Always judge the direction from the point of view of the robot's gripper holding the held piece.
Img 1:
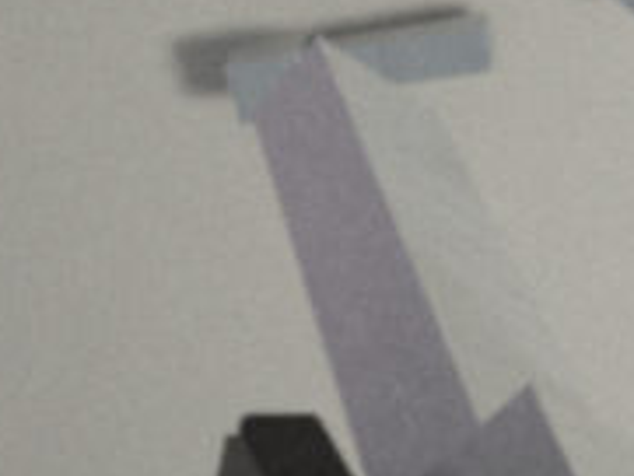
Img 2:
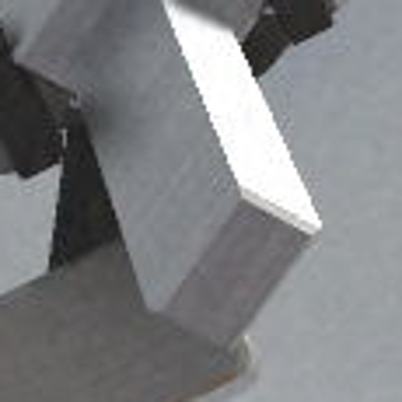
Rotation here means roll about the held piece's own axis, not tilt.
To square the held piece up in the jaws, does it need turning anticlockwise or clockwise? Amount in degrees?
31° anticlockwise

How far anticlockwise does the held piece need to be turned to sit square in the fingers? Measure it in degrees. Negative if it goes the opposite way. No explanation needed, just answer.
31
